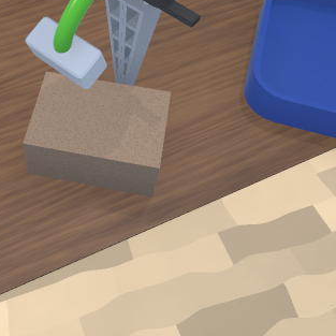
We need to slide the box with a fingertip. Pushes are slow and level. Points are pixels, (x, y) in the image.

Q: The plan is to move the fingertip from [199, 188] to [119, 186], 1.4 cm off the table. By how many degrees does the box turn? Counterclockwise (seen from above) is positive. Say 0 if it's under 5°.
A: -25
